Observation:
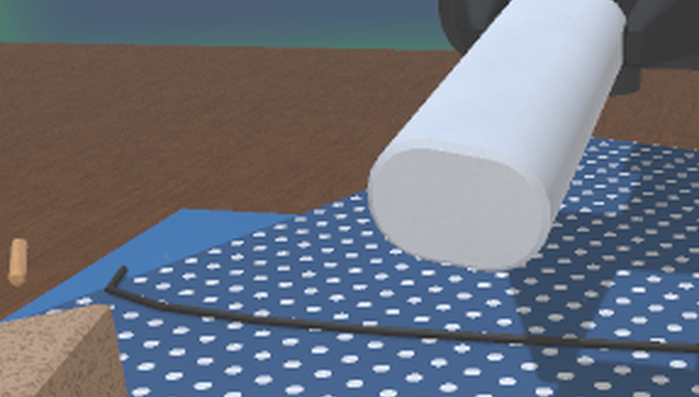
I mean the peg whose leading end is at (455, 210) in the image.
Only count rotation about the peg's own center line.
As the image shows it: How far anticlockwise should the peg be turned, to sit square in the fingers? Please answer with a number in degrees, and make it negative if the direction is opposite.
+8
